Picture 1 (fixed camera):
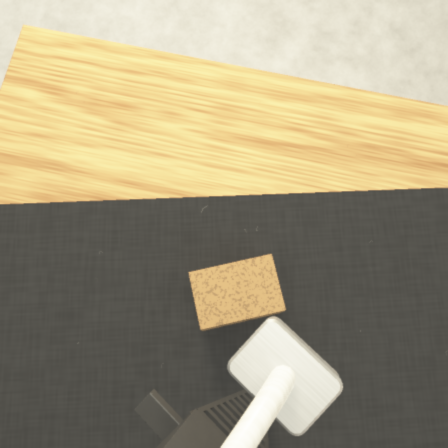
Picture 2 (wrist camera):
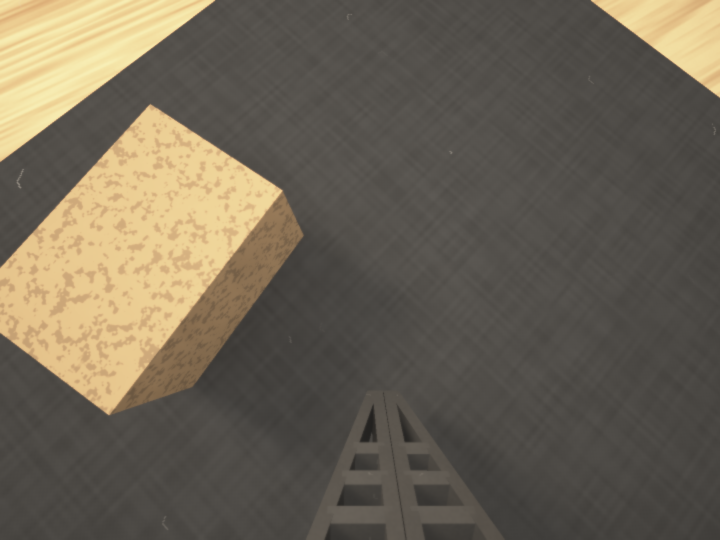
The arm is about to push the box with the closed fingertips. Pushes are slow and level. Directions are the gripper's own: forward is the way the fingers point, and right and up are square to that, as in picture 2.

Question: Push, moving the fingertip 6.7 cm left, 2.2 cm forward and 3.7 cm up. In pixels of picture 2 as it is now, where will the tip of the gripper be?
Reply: (184, 266)

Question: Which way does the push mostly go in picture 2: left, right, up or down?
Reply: left

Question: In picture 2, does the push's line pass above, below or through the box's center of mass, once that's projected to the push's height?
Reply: Through it

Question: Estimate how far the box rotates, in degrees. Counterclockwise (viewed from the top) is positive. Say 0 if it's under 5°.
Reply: 0

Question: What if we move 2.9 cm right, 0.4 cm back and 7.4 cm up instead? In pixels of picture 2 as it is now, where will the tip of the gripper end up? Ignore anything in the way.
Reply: (523, 162)

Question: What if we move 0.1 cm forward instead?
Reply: (382, 400)

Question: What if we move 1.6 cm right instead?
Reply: (433, 403)

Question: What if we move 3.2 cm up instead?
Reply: (387, 311)
